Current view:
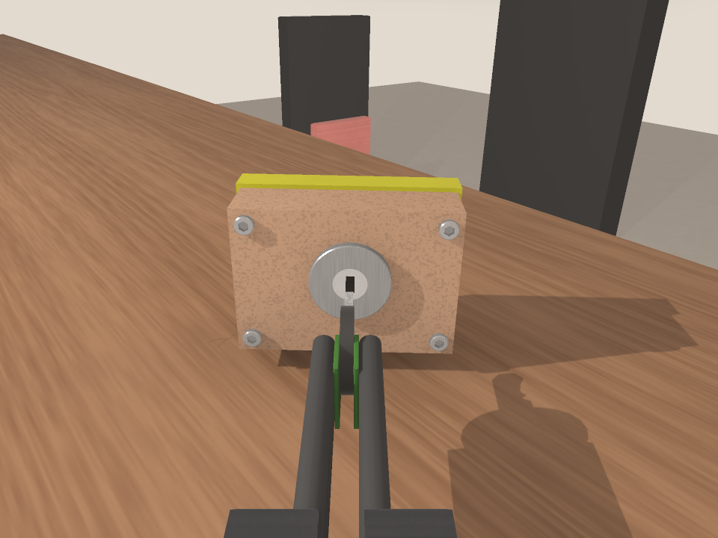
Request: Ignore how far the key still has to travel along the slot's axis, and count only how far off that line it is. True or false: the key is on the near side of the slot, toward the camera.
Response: True
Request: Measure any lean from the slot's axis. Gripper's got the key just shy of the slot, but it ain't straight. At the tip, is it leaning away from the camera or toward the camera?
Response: Toward
